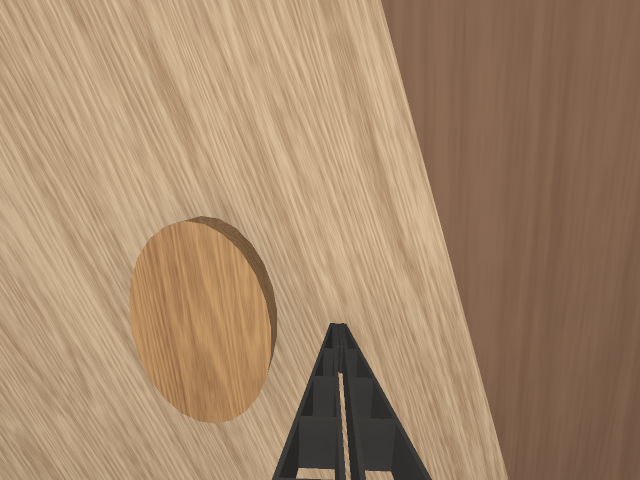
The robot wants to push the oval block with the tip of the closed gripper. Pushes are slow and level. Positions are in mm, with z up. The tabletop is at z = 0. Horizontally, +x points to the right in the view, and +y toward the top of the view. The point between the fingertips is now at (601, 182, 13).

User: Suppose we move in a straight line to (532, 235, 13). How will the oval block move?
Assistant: It slides, and turns counterclockwise by about 25° (seen from above).

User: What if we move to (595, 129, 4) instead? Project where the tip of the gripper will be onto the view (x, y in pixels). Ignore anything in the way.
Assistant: (327, 398)

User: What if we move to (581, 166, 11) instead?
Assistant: (304, 356)
